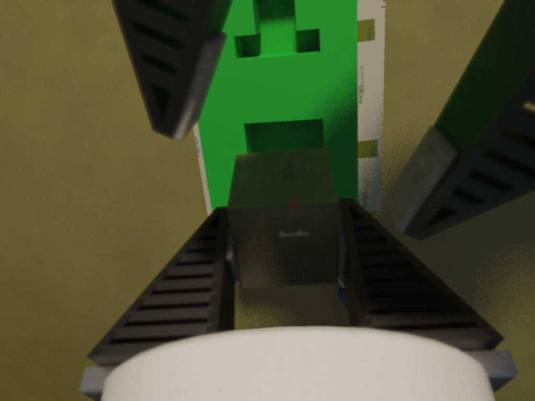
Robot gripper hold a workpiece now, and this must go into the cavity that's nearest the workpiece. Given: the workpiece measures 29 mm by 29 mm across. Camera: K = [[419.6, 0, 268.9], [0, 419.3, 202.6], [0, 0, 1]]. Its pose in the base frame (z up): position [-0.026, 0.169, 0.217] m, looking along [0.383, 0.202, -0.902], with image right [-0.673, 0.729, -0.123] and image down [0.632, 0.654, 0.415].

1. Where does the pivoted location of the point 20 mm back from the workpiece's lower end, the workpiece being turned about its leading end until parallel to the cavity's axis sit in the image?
(278, 214)
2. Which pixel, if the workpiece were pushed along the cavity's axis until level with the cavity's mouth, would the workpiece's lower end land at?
(291, 160)
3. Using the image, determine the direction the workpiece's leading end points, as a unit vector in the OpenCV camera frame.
[0.02, -0.56, 0.83]
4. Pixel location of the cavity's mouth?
(285, 159)
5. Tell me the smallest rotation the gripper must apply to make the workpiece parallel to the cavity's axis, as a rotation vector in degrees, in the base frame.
[11, -3, 0]
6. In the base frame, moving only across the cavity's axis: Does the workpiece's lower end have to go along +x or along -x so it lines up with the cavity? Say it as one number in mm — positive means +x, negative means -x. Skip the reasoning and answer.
1.3
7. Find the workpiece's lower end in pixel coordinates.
(284, 188)
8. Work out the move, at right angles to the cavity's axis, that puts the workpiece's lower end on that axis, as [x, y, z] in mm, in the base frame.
[1.3, -1.8, 0.0]
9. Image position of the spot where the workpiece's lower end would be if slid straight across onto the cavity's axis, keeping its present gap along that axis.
(278, 187)
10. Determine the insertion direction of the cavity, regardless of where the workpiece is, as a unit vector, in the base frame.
[0.00, 0.00, -1.00]
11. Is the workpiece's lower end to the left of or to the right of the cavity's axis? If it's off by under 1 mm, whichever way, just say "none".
Right
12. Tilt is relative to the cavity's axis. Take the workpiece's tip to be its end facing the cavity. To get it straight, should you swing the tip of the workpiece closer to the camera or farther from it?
farther
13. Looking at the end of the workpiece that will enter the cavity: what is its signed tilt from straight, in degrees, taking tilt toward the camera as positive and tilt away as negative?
8°
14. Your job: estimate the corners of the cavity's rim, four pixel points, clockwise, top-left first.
(243, 123), (323, 118), (325, 193), (252, 195)
